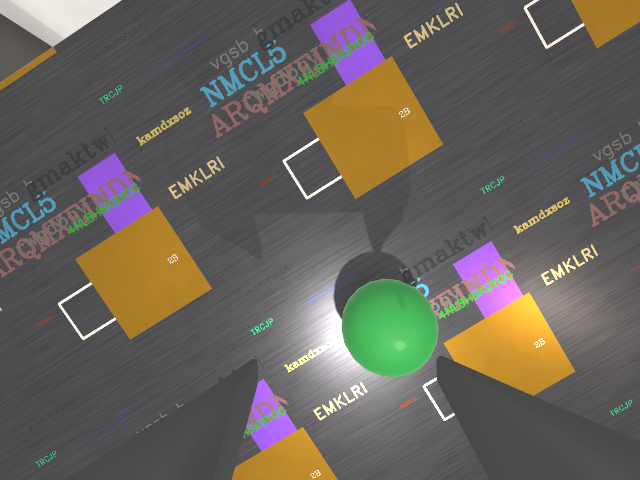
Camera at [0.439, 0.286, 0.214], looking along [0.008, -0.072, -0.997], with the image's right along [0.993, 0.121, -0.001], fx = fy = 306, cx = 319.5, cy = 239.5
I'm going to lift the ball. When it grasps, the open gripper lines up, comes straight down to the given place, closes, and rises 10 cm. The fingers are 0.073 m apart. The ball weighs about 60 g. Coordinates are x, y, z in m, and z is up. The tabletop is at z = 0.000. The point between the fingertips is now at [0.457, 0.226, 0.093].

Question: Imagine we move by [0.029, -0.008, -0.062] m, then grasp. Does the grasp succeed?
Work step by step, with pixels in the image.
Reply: Open fingertips: [323, 338] and [442, 336]
Their height above the table: 0.030 m
Way in: clear.
The fingers overlap it by 0.027 m from their tips.
Width at the pads: 0.056 m
Once gripped, the pads press on it about 15° from head-on.
Weight: about 60 g
Center of mass: [388, 326], 0.007 m horizontally from the middle of where it's gripped
The pads can hold that.
Answer: Yes.

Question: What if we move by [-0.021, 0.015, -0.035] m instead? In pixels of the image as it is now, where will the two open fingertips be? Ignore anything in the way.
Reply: [234, 304] and [375, 302]

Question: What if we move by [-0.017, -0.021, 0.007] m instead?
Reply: [204, 425] and [391, 422]

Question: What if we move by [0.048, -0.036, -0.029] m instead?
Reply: [355, 421] and [498, 419]

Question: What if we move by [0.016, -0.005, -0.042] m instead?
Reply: [302, 344] and [435, 342]

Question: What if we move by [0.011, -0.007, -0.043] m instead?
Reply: [292, 347] and [424, 345]

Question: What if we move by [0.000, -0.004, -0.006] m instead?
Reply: [259, 372] and [429, 369]

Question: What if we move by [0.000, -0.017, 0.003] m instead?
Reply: [251, 415] and [433, 412]

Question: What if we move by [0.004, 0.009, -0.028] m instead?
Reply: [278, 326] and [425, 324]
